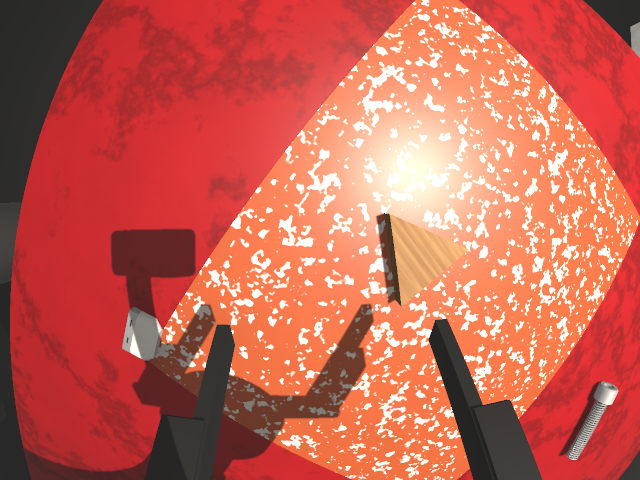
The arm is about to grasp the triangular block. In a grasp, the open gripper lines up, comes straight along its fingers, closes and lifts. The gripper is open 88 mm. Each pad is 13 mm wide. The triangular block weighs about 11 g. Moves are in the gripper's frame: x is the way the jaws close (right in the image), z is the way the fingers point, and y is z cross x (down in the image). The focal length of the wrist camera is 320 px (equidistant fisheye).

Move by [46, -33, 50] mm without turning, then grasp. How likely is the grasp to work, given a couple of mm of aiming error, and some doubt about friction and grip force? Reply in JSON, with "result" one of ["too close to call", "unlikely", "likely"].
{"result": "unlikely"}

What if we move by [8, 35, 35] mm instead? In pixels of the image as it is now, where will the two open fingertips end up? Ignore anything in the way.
[265, 329] and [413, 324]

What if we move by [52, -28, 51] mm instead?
[345, 219] and [495, 220]
